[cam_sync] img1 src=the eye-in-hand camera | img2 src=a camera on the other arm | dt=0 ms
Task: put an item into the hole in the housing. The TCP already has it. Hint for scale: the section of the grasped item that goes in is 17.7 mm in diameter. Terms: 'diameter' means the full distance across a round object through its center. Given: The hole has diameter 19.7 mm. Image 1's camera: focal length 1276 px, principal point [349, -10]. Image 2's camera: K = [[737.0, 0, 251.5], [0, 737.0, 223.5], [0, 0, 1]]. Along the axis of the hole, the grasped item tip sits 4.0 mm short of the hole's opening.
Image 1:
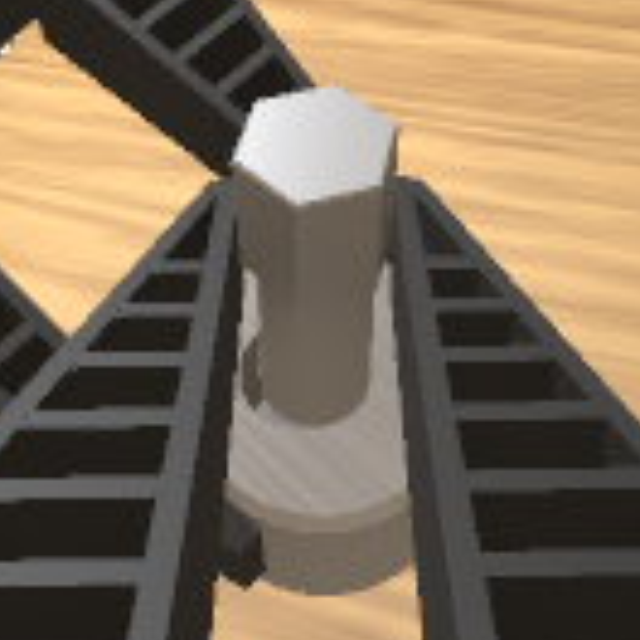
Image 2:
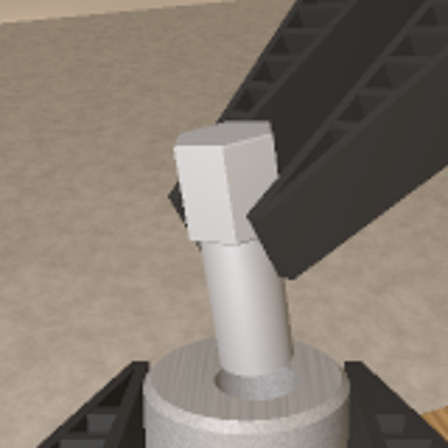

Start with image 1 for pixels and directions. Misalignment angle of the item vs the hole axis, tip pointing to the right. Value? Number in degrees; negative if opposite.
-2

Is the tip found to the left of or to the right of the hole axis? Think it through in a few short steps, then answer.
Tip at [315, 377], hole at [298, 371]
Gap along the axis ≈ 4.0 mm
Pushed straight in, it lands at [315, 388]
Its miss has a component of 16.6 px to the right
Scale that way ≈ 6.08 px/mm
Offset = 16.6 / 6.08 = 2.7 mm
So: Right

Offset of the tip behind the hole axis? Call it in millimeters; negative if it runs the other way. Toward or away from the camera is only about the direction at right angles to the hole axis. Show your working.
Image 1: tip at [315, 377], hole at [298, 371]
Image 2: tip at [257, 356], hole at [256, 379]
Let g be the gap along the axis, d the offset away from image 1's camera, and s the offset to the right in image 1
s ≈ 2.7 mm
In image 1 it looks -1.2 mm out along the axis: 0.42 g + 0.91 d - 0.01 s = -1.2
In image 2 it looks 5.5 mm out along the axis: 0.89 g - 0.33 d + 0.31 s = 5.5
Solving: g = 4.1 mm, d = -3.2 mm
So: -3.2

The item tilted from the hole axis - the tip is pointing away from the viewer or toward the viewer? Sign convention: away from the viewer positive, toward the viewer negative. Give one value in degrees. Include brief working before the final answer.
If it were straight, the item would be seen about 25° from end-on
It's seen about 34° from end-on
Its tail end leans 34 - 25 = 9° away from the viewer, so its tip points toward the viewer
So: -9
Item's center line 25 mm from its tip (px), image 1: [315, 279]
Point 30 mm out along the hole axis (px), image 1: [291, 281]
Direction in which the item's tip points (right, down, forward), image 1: [-0.02, 0.77, 0.64]
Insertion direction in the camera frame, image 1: [0.00, 0.66, 0.75]
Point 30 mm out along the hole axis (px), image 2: [256, 256]
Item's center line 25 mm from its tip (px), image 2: [242, 259]
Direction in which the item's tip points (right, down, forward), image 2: [0.13, 0.93, 0.34]
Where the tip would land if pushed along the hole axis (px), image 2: [256, 371]

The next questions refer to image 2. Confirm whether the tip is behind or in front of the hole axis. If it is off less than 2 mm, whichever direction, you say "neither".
Behind

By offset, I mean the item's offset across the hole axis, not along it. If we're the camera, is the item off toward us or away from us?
away from us
